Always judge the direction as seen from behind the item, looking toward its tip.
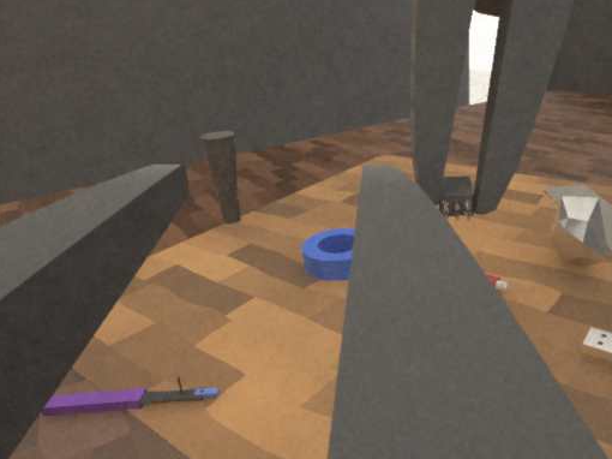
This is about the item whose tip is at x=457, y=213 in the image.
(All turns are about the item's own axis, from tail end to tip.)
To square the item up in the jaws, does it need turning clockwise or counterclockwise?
counterclockwise

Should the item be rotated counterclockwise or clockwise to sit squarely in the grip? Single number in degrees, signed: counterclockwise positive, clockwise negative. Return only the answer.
+14
